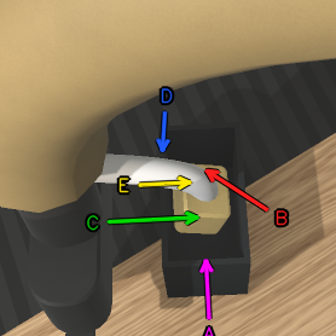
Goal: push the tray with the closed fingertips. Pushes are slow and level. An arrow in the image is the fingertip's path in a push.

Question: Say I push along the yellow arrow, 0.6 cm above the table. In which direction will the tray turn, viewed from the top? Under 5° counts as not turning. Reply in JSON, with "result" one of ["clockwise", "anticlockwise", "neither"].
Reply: {"result": "clockwise"}
